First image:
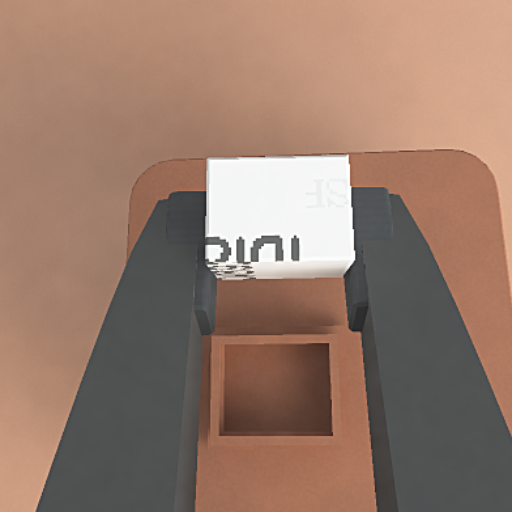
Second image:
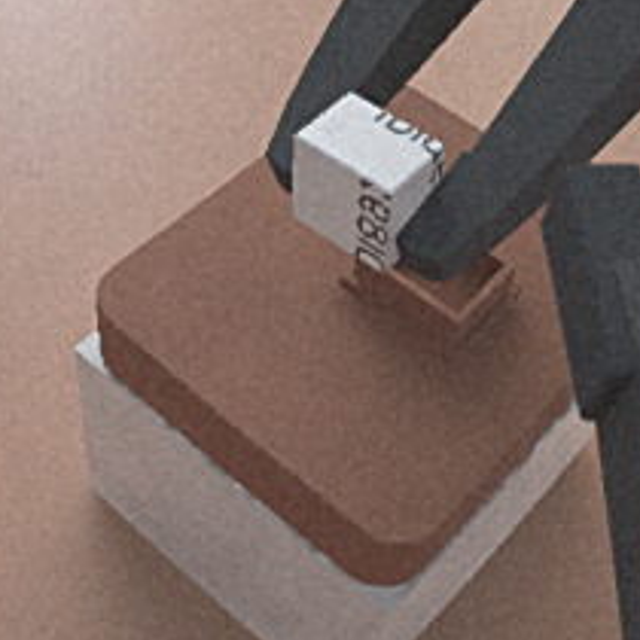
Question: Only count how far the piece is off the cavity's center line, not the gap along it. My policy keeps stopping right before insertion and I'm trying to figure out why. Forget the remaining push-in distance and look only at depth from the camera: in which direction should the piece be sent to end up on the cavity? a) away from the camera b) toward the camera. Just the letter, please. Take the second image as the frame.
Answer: a
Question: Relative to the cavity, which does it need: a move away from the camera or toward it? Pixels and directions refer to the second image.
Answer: away
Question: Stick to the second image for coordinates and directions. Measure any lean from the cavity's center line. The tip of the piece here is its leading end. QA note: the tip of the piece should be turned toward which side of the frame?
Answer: Left
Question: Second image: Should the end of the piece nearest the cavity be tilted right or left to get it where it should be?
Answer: left
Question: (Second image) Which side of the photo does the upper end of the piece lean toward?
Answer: The left.
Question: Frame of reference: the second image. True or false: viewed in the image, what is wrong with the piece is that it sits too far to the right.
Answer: False
